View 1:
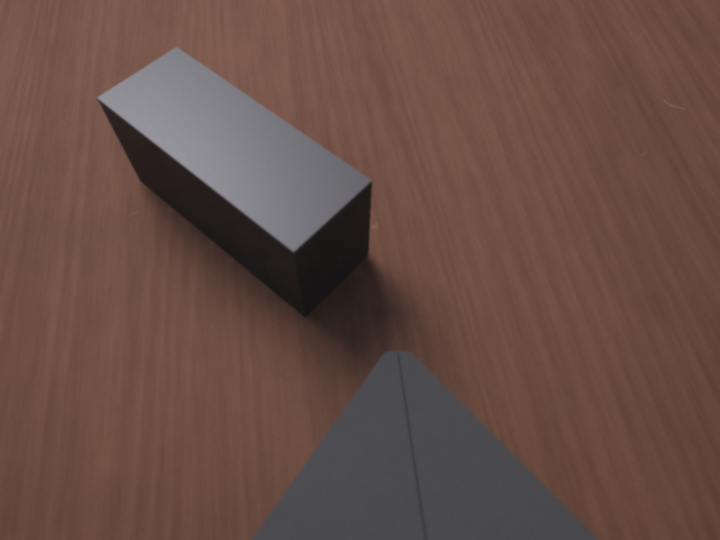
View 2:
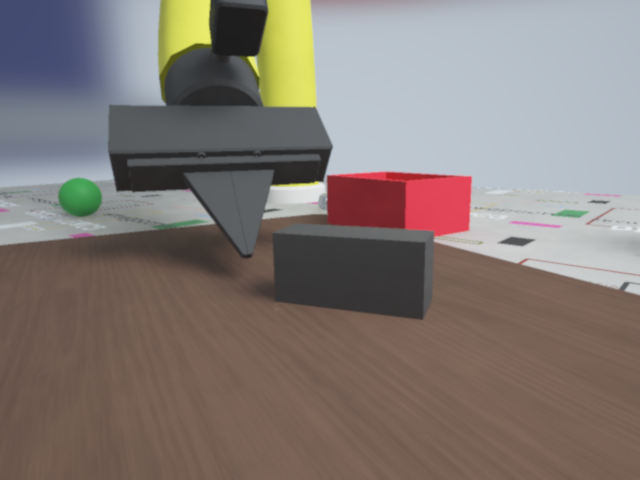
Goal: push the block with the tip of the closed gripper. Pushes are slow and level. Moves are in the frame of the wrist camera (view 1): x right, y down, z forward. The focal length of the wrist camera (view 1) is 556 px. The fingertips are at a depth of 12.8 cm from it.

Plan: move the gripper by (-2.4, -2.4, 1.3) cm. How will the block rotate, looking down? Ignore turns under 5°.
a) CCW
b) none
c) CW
b

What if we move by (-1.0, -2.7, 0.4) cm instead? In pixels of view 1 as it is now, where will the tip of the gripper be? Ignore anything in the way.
(354, 243)
